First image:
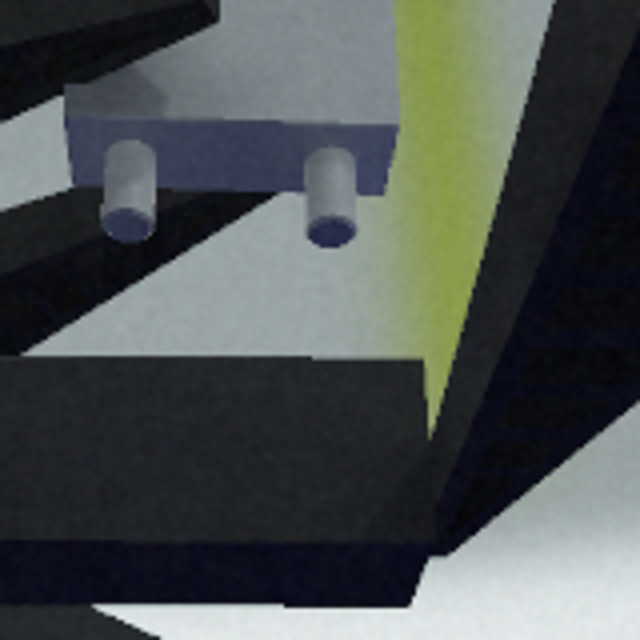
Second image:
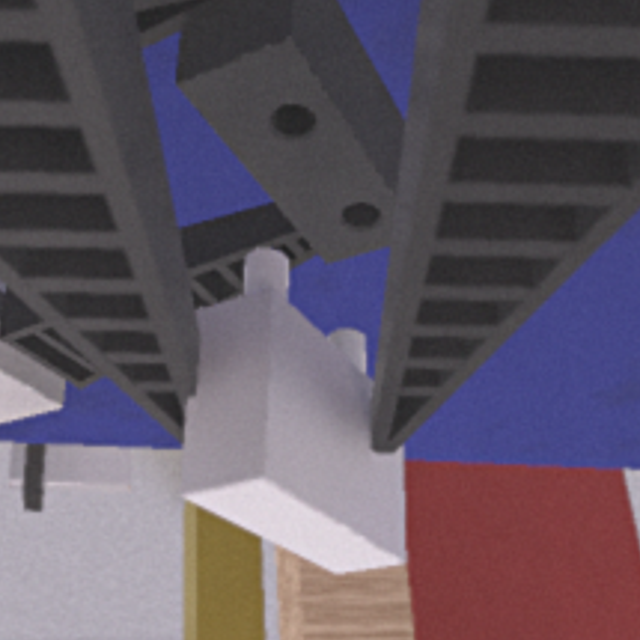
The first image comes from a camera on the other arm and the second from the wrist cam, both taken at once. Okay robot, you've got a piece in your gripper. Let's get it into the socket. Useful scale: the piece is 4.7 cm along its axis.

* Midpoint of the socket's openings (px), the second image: [329, 173]
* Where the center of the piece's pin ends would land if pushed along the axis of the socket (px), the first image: [229, 394]
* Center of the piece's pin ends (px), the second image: [309, 300]
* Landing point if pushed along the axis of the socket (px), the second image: [312, 184]
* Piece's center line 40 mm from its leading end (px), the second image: [305, 496]
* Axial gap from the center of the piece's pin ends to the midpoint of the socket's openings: 27.6 mm

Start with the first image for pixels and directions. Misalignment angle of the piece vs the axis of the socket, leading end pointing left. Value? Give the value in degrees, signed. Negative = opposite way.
0
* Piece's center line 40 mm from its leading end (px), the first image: [231, 26]

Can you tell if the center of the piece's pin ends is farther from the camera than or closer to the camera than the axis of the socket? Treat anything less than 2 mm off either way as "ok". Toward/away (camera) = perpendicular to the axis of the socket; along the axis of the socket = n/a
Closer

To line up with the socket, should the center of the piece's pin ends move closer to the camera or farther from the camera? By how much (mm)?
Farther, 4.7 mm
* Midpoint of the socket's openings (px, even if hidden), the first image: [219, 410]
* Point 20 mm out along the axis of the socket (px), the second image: [328, 257]

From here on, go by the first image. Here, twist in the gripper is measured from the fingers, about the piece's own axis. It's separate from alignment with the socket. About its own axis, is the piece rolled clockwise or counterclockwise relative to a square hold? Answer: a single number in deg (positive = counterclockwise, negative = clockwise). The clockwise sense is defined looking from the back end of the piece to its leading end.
30
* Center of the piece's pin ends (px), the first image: [230, 231]
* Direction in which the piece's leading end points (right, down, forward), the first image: [-0.01, 0.93, -0.36]
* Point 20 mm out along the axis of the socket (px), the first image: [220, 293]
